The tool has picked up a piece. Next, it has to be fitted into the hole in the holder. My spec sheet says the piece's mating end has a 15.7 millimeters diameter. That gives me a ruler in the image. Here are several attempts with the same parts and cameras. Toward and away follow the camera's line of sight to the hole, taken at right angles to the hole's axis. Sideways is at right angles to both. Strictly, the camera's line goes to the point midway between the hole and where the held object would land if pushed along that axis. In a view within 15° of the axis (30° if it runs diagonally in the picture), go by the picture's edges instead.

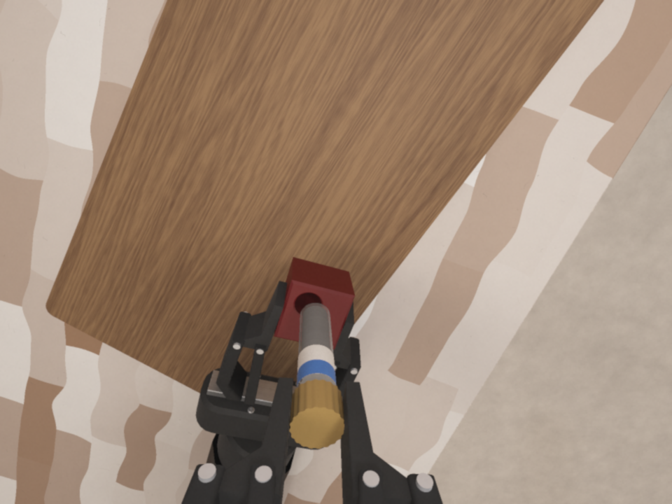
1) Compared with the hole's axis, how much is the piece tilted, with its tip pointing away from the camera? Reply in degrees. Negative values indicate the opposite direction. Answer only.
0.1

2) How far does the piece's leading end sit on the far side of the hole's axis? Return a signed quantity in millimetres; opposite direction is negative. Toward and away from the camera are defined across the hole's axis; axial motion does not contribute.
-8.9

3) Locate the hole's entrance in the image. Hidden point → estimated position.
(308, 305)

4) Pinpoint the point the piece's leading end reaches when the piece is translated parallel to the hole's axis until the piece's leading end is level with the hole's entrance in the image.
(313, 292)

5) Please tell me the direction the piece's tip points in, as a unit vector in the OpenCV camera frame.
[-0.06, -0.38, 0.92]

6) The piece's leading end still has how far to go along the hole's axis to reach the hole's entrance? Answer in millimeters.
25.3 mm

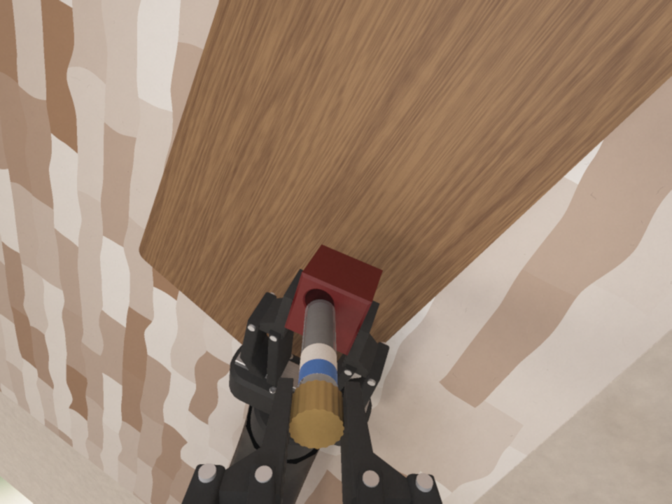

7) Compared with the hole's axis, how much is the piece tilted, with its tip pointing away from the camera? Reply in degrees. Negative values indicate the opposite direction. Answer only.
9.8

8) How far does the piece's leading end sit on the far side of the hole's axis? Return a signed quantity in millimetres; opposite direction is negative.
2.0

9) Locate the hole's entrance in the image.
(318, 302)

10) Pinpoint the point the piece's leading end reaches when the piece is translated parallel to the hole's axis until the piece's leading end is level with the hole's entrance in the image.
(322, 308)

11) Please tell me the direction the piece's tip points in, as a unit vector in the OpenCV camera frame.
[-0.02, -0.42, 0.91]

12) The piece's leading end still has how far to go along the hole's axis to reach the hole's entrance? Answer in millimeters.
3.1 mm

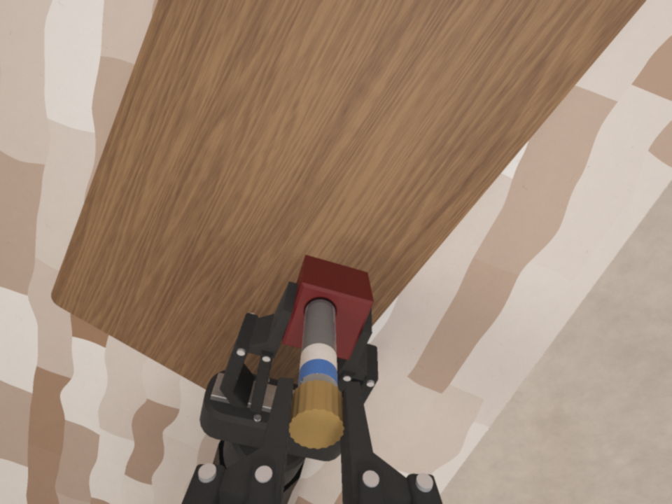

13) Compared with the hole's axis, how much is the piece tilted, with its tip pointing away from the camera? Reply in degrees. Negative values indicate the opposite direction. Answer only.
-0.1

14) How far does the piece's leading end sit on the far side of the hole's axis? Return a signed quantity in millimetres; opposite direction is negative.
0.0

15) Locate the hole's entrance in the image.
(320, 311)

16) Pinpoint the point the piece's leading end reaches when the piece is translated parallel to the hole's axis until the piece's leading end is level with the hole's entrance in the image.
(320, 311)

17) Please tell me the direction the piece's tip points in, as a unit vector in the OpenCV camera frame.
[-0.02, -0.42, 0.91]

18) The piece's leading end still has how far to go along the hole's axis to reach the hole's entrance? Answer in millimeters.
0.2 mm

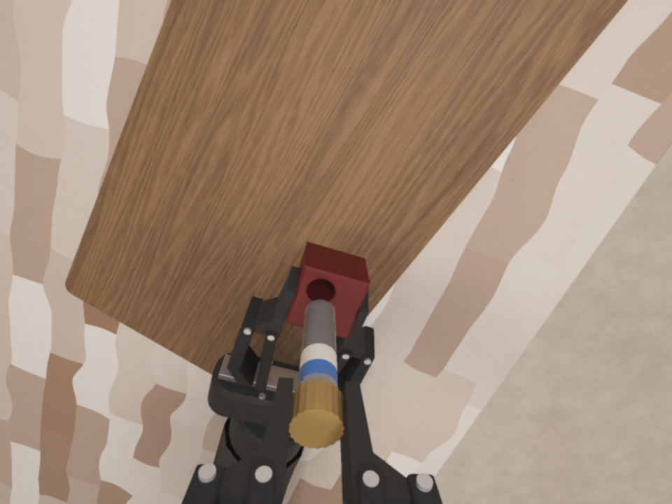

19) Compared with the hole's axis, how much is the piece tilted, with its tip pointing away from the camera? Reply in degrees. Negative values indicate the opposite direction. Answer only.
0.0

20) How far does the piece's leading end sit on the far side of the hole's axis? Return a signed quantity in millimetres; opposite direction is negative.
0.0

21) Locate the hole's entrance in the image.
(320, 292)

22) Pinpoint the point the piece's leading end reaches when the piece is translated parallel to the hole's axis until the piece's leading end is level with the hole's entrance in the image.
(320, 292)

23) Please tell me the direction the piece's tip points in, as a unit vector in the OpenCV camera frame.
[-0.02, -0.42, 0.91]

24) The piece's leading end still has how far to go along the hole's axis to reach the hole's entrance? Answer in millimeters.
19.8 mm

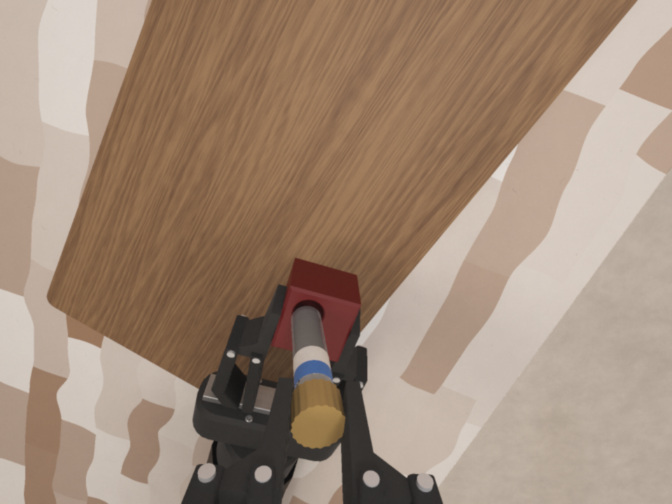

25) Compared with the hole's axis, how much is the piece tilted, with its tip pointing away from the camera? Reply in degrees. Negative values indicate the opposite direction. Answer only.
4.4

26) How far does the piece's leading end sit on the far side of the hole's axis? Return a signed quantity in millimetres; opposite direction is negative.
1.3

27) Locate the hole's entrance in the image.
(308, 313)

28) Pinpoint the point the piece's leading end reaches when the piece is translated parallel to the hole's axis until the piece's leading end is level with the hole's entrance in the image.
(306, 315)

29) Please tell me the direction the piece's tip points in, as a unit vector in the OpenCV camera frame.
[-0.13, -0.35, 0.93]

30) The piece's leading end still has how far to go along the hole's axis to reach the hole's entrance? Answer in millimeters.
2.3 mm

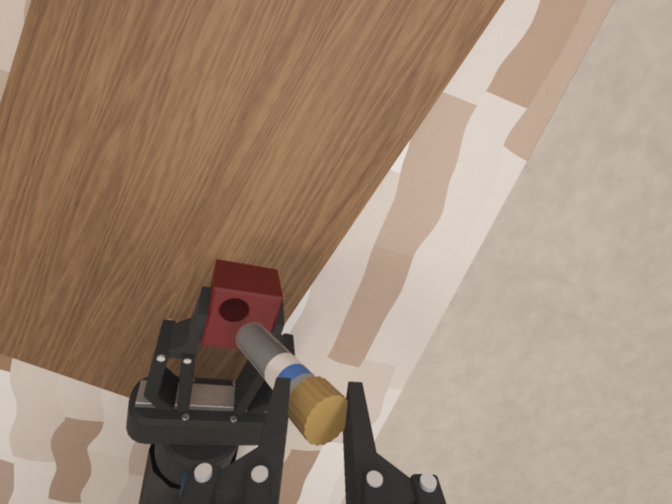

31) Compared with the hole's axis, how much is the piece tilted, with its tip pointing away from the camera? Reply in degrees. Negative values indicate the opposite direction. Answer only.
11.5

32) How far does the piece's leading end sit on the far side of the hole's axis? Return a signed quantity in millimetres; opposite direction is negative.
-4.0

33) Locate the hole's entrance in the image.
(234, 311)

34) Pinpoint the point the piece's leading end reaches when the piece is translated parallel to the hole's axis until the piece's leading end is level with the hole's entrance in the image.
(248, 304)

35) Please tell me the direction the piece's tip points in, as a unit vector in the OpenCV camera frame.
[-0.55, -0.23, 0.80]

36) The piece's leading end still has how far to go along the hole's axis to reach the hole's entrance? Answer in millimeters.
28.2 mm

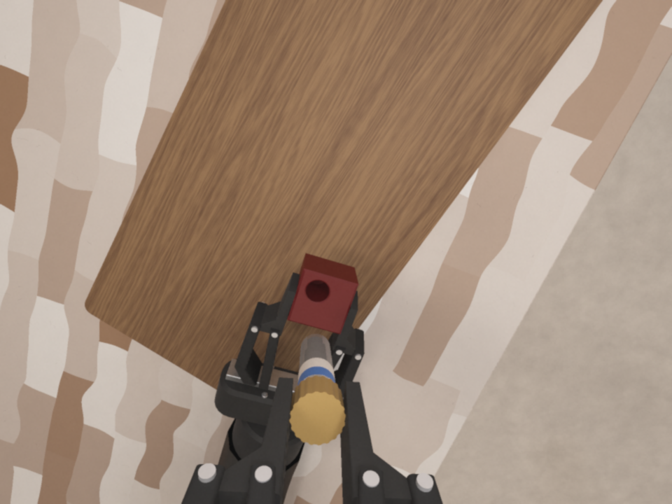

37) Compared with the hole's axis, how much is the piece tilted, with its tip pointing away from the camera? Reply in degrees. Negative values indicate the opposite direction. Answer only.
12.9

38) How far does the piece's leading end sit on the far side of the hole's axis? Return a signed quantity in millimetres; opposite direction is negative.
6.2

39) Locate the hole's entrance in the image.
(317, 291)

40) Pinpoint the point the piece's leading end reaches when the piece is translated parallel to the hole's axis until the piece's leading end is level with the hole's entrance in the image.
(316, 300)

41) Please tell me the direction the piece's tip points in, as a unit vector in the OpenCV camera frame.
[-0.06, -0.09, 0.99]

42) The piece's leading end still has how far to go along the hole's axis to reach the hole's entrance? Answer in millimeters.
60.5 mm

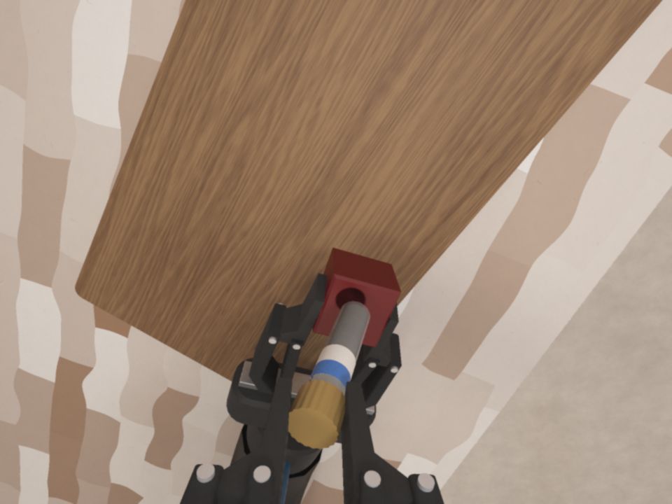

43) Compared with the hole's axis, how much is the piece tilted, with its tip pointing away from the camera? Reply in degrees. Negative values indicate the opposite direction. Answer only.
3.0

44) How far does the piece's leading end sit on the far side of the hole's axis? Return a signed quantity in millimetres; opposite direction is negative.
-1.3

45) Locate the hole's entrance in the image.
(350, 301)

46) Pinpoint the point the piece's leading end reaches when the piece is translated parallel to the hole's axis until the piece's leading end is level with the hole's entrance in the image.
(353, 298)

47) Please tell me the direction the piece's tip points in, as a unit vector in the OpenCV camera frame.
[0.25, -0.41, 0.88]

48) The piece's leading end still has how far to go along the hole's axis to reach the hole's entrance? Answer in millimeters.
13.9 mm
